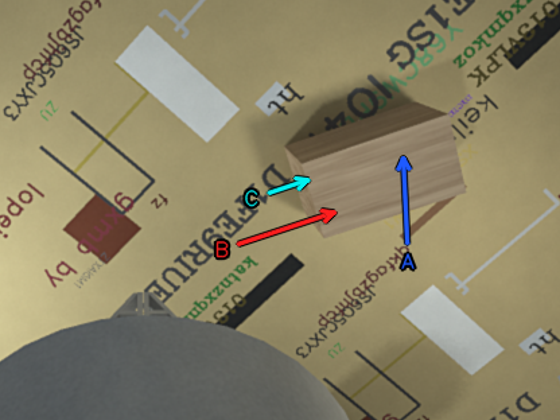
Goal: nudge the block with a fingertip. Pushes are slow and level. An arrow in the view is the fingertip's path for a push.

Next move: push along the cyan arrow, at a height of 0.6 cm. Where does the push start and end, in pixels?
From (269, 192) to (307, 180)

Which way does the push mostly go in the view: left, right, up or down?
right

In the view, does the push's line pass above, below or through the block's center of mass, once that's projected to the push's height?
Through it

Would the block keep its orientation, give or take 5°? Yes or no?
Yes
